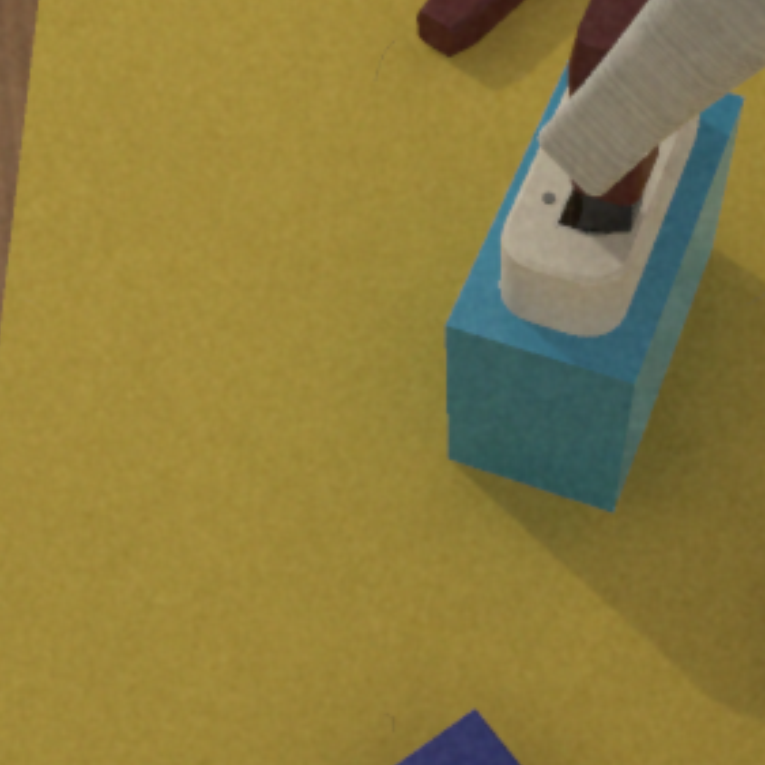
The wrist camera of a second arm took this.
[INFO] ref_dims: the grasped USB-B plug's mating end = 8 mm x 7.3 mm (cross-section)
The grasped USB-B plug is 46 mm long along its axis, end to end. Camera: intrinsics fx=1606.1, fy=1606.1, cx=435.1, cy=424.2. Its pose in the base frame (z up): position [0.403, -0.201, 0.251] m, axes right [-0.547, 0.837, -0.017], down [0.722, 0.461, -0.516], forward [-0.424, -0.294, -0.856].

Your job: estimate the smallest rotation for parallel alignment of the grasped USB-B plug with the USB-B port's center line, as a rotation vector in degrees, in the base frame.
[0, -8, 0]

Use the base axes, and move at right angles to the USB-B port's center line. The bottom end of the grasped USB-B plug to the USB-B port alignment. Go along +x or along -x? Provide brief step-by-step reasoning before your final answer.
Move right ≈ -3.7 mm, along [-0.42, 0.91, 0.00]
Move farther from the camera ≈ 0.8 mm, along [-0.91, -0.42, 0.00]
x: -3.7 × -0.42 + 0.8 × -0.91 = 0.8 mm
So: +x

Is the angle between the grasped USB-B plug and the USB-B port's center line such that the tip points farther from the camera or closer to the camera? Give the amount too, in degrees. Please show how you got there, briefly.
If it were straight, the grasped USB-B plug would be seen about 39° from end-on
It's seen about 32° from end-on
Its top leans 39 - 32 = 7° closer to the camera, so its tip points farther from the camera
So: Farther, 7°

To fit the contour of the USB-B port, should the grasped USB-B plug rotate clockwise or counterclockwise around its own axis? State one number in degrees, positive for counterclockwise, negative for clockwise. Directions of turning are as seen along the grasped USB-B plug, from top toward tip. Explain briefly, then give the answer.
Across its tip, its midline runs from (591, 204) to (636, 218)
Matched to the USB-B port, that would run from (591, 205) to (636, 217)
So it's rolled about 1° clockwise
So: 1

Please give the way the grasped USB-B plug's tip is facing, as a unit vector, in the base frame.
[-0.14, 0.00, -0.99]

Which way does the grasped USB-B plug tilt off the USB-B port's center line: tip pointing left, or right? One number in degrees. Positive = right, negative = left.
3

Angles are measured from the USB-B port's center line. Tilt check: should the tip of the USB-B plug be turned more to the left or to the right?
left

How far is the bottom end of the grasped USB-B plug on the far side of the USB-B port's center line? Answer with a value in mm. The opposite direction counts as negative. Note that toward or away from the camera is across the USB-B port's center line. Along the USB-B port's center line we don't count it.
-0.8
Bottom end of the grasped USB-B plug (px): (613, 211)
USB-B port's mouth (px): (589, 210)
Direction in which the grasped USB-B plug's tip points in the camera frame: [0.09, 0.41, 0.91]
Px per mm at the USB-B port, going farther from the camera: 5.1
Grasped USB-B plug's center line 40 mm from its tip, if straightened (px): (637, 18)
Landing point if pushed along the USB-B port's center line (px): (613, 217)
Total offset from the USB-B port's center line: 3.7 mm
